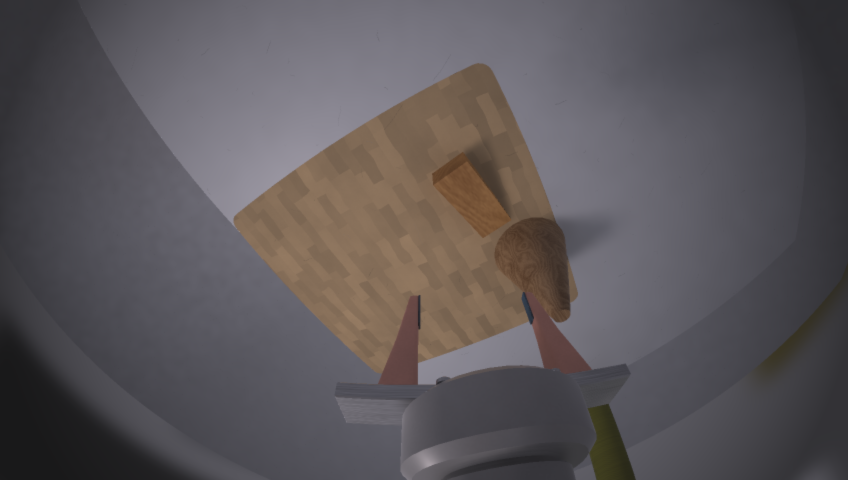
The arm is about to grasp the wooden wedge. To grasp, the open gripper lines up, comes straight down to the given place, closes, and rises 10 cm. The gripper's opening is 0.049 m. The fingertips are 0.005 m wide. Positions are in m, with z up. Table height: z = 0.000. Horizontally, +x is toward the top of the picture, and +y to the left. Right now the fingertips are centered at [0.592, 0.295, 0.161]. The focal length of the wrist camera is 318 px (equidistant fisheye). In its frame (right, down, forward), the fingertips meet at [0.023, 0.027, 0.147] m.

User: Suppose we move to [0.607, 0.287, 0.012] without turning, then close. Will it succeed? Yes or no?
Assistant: No

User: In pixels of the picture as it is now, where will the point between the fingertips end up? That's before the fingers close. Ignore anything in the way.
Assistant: [458, 165]

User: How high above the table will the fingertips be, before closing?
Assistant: 0.012 m
